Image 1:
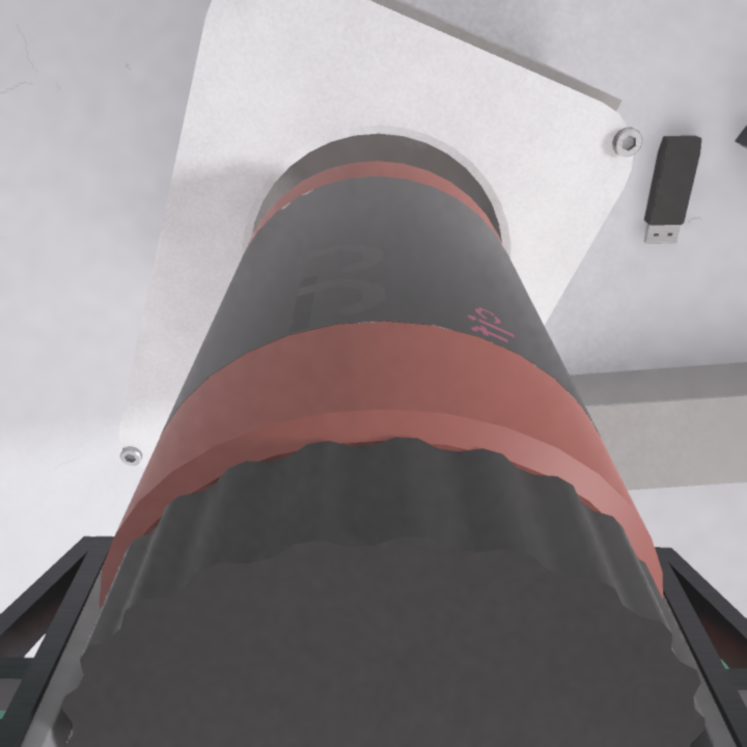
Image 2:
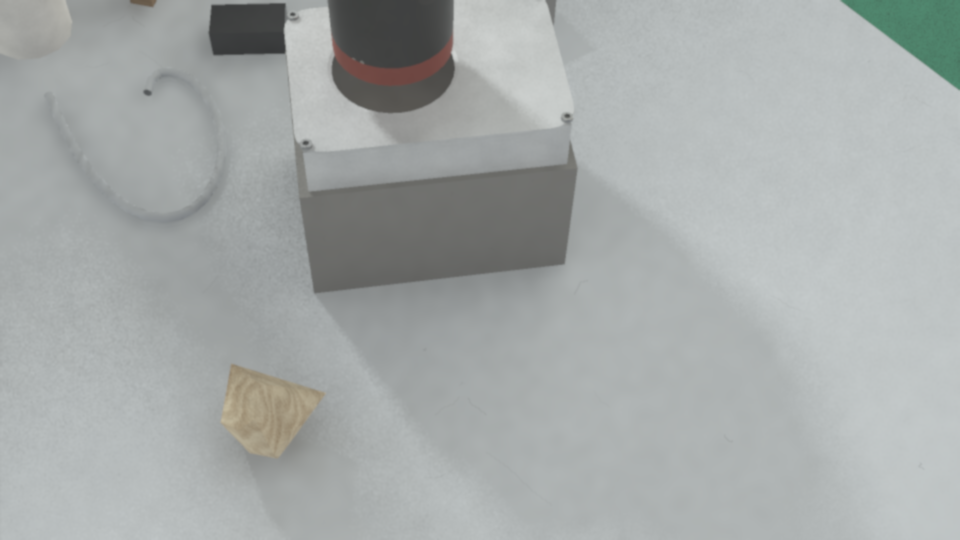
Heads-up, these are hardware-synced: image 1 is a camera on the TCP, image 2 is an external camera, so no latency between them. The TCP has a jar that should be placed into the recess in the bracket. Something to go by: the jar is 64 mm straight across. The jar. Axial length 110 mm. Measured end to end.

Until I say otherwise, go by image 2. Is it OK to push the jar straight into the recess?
Yes. It's lined up and straight, so guide it straight in.
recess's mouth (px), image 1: (376, 266)
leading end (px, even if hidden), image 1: (375, 294)
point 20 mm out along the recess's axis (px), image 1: (377, 298)
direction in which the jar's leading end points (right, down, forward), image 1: [0.00, -0.53, 0.85]
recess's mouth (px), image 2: (393, 65)
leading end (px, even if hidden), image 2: (393, 43)
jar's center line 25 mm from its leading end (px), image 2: (391, 8)
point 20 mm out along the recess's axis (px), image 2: (391, 39)
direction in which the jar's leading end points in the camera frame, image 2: [-0.02, 0.57, 0.82]
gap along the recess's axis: 17 mm
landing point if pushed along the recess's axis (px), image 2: (394, 66)
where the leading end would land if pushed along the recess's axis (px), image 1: (374, 267)
